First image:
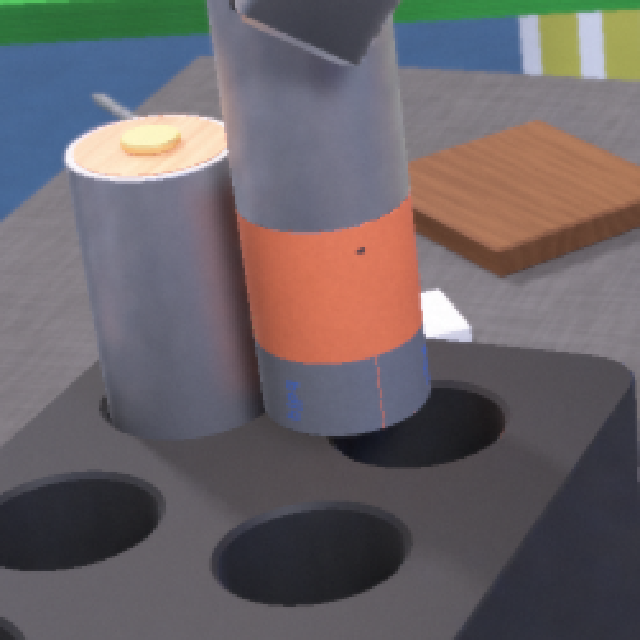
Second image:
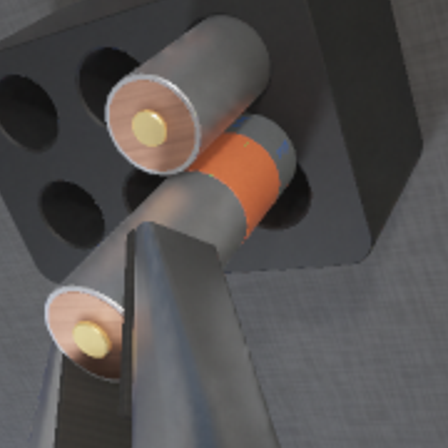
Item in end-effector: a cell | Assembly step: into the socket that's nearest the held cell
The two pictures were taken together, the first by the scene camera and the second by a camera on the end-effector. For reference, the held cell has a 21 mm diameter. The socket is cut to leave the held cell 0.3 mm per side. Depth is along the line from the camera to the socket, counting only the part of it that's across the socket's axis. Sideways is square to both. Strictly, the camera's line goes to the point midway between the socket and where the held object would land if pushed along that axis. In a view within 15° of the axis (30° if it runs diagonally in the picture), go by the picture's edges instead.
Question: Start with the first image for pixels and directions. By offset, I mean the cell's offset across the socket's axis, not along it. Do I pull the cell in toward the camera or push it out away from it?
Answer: Pull it in toward the camera, 5.4 mm.
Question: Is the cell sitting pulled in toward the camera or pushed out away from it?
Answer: Pushed out away from the camera, 5.4 mm.
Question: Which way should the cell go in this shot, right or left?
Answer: It should go right.
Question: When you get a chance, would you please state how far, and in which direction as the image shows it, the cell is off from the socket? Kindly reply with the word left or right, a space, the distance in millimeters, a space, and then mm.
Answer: left 8.4 mm
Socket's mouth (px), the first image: (418, 422)
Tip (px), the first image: (347, 396)
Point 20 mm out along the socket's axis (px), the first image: (403, 278)
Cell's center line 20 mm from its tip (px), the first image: (330, 254)
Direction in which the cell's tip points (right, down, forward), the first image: [0.03, 0.86, 0.51]
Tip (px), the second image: (254, 154)
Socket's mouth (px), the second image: (266, 189)
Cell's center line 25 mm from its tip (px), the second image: (207, 207)
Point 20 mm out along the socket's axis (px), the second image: (233, 230)
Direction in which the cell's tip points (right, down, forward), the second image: [0.47, -0.55, 0.69]
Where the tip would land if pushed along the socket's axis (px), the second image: (257, 151)
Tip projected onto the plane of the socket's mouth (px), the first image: (349, 410)
